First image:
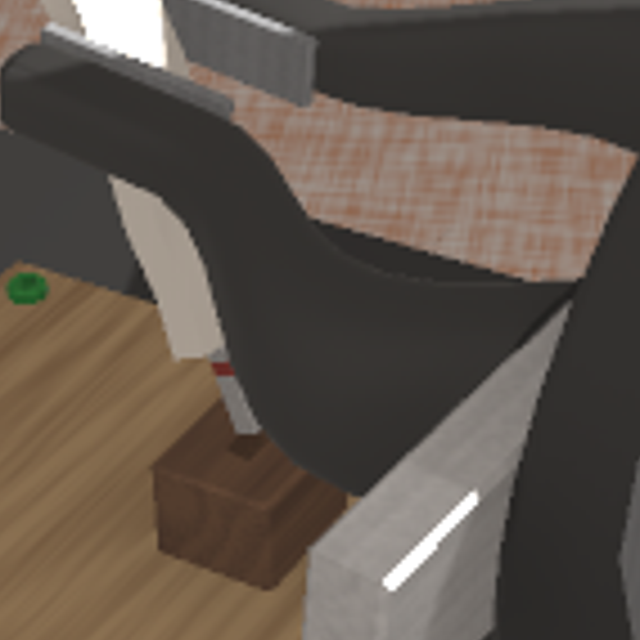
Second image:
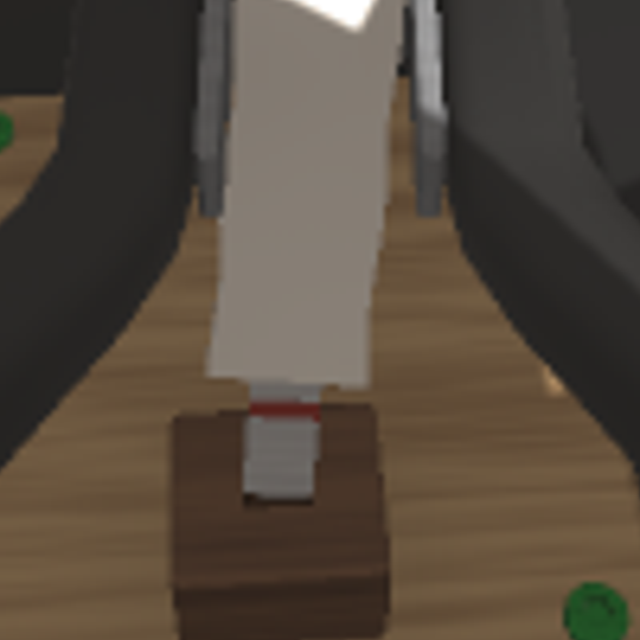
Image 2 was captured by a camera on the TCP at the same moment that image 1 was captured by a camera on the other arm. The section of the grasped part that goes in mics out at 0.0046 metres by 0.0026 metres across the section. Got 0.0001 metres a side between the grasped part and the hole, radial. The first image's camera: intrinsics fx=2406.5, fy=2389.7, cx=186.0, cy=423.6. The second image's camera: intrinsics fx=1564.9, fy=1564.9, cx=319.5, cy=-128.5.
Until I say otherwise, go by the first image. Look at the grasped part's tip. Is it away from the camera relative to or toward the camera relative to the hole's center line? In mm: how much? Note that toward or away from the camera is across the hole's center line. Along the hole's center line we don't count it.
toward, 1 mm
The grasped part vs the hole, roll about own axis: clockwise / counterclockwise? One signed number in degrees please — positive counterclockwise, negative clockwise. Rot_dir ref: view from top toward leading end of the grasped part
-4
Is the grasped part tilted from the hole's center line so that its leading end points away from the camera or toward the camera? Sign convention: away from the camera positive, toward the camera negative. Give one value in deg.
-20
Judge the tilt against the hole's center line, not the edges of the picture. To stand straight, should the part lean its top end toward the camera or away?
toward
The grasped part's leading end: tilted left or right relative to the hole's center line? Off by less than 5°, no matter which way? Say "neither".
right
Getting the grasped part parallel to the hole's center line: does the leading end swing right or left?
left
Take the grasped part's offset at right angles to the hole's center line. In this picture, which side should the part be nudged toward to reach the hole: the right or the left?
It should be nudged toward the left.
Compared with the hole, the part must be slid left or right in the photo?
Left
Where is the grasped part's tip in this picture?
(259, 424)
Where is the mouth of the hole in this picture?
(249, 442)
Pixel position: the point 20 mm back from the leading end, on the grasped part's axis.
(184, 221)
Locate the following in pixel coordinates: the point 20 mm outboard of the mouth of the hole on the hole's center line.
(241, 259)
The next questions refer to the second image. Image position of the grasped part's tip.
(277, 484)
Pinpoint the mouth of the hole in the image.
(276, 487)
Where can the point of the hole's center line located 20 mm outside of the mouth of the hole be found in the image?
(268, 318)
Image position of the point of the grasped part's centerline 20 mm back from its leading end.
(300, 214)
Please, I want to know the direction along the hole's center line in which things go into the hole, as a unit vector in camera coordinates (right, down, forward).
[0.01, 0.77, 0.64]
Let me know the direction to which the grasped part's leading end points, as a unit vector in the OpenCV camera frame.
[-0.08, 0.96, 0.25]
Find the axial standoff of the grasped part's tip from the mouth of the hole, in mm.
2 mm
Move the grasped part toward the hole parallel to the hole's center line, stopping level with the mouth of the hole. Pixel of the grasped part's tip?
(277, 502)
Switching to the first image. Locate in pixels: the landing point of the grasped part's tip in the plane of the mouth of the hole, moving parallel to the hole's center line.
(260, 445)
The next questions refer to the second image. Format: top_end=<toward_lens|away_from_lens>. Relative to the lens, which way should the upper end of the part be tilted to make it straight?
top_end=toward_lens
